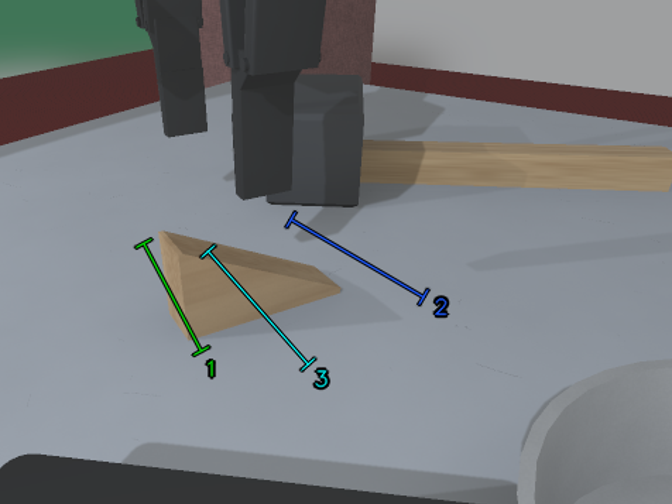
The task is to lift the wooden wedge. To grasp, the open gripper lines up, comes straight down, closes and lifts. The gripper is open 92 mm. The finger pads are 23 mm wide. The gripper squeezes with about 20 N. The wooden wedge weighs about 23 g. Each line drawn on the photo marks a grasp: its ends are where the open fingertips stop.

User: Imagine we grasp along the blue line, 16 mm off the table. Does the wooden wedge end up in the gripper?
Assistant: No.
